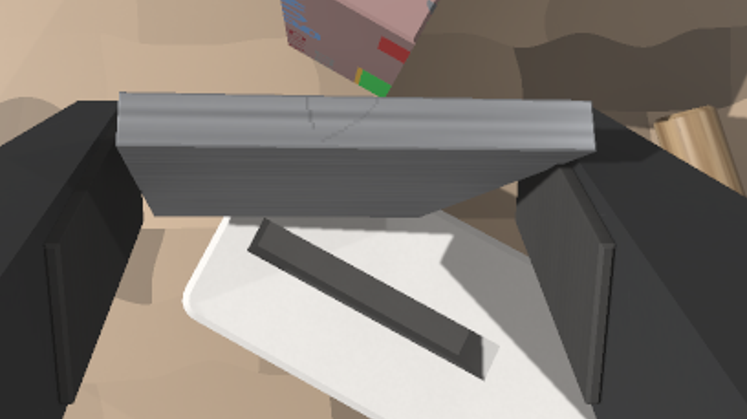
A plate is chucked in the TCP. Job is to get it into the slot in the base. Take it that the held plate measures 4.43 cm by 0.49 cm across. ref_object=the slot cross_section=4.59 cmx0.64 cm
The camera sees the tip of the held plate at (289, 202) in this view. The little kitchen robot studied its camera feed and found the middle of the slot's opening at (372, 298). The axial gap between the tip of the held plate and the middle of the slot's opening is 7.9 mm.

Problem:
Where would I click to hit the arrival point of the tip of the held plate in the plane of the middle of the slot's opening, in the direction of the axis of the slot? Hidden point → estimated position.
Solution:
(290, 203)

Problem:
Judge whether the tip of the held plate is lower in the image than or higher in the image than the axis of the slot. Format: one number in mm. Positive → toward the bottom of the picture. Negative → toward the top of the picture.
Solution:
-16.0

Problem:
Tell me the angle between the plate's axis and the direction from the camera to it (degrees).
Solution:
8

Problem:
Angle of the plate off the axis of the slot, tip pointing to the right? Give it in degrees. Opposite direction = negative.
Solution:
-7

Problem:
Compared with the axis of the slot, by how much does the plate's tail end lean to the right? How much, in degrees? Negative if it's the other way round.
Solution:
7

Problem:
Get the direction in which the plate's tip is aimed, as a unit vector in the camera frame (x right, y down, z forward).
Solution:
[-0.13, 0.29, 0.95]

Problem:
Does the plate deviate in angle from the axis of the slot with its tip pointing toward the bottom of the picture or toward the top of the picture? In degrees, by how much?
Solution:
5° down

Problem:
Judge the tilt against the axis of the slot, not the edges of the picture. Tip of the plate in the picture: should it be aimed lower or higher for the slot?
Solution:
higher

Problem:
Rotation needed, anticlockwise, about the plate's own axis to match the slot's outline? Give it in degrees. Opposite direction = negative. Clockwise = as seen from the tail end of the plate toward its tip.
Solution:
-28

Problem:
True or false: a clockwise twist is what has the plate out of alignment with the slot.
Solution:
False

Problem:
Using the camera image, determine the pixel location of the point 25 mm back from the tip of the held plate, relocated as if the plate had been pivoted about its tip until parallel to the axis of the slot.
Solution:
(284, 199)

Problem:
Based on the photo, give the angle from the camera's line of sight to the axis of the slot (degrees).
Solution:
6

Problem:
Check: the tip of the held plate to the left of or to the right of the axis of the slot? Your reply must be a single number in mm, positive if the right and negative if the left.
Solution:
-14.2

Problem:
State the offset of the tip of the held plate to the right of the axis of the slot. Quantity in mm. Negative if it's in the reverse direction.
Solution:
-14.2
